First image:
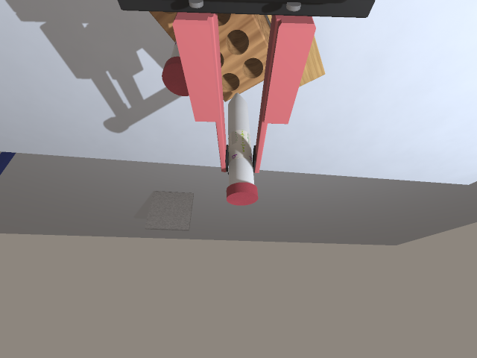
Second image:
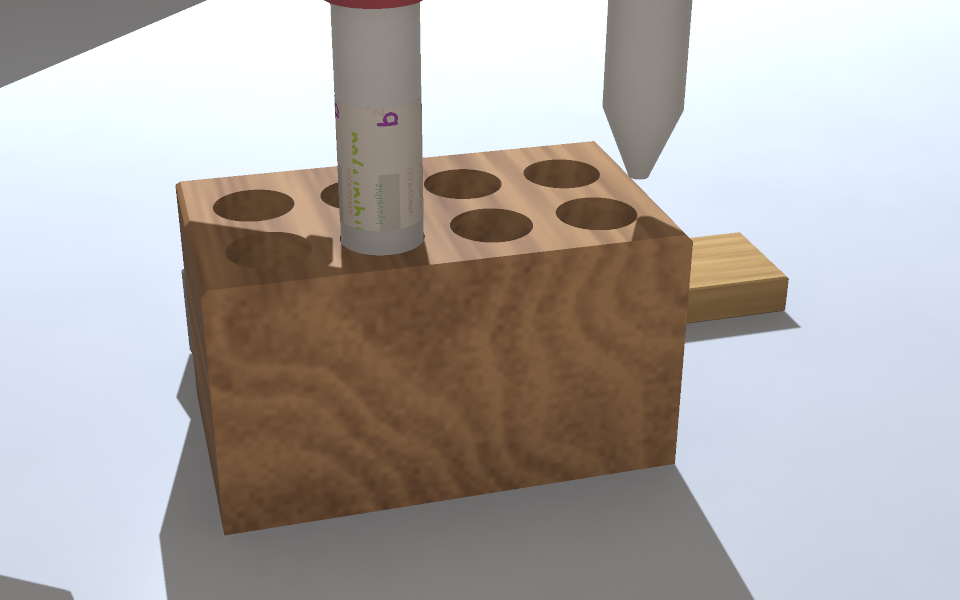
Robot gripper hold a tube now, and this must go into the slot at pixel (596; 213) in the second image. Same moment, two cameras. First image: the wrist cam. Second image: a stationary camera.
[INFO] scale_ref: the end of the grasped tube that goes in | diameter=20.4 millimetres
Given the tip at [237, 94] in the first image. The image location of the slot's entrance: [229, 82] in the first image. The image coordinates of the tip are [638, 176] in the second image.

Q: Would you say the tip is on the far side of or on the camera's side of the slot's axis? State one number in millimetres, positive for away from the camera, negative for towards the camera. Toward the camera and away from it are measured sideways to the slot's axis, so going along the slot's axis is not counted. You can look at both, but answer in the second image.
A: 5.9

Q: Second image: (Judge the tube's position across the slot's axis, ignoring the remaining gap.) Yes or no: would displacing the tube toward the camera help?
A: Yes
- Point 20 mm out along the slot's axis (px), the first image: [229, 94]
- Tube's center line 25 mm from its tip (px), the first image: [237, 110]
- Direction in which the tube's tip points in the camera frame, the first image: [-0.04, -0.86, 0.51]
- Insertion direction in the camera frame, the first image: [0.00, -0.86, 0.51]
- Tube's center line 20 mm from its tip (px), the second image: [643, 101]
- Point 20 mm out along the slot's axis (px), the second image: [599, 140]
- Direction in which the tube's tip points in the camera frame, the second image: [-0.02, 0.90, 0.43]
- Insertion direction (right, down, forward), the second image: [0.00, 0.89, 0.46]
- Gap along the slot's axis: 8.4 mm
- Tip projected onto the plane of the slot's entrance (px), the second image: [636, 206]
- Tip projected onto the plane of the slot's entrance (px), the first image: [237, 89]

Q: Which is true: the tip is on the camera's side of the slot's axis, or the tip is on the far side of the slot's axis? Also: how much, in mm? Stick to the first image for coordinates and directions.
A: Far side, 8.5 mm

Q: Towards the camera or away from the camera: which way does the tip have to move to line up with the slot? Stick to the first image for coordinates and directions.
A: Towards
